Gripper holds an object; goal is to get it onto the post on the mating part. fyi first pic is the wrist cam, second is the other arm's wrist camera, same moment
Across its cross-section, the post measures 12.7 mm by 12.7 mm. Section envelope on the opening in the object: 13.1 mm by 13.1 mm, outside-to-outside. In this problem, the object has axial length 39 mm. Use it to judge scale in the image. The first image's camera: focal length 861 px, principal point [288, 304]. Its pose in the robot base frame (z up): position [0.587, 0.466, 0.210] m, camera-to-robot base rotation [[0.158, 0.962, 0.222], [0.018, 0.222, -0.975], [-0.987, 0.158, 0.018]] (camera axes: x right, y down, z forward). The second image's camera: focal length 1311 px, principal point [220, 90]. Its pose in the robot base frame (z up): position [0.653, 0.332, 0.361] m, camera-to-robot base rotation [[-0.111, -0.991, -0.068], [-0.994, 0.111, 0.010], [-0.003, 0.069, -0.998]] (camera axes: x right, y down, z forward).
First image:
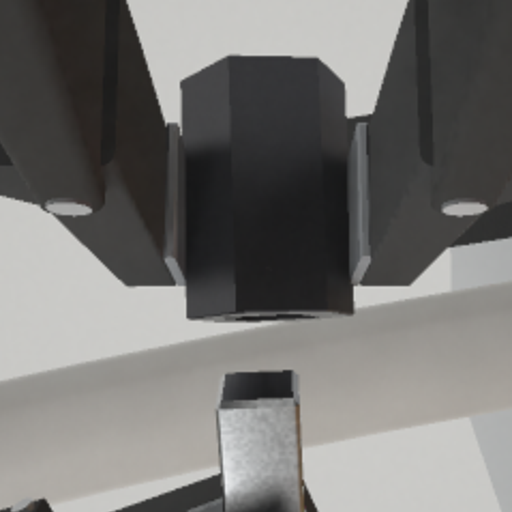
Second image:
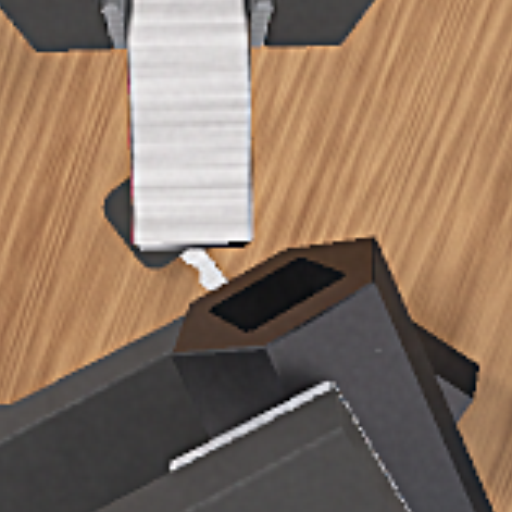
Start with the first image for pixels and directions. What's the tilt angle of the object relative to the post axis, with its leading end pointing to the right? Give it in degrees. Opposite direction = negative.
-1
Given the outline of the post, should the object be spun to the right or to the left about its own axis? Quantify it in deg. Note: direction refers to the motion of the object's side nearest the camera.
right, 21°
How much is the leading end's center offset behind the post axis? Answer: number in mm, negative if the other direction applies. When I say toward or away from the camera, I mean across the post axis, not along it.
9.0
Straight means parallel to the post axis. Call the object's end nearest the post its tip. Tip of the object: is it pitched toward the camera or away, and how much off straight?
Toward, 23°
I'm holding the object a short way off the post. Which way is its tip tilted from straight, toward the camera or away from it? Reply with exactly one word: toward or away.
toward
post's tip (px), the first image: [258, 385]
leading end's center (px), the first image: [271, 317]
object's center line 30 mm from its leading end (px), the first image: [265, 135]
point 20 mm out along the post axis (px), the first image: [250, 260]
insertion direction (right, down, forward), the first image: [0.05, 0.95, 0.31]
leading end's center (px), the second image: [275, 292]
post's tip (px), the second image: [192, 234]
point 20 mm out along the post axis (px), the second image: [196, 406]
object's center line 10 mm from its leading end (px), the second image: [309, 369]
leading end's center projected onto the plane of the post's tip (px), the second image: [274, 226]
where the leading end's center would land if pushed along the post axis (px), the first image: [274, 362]
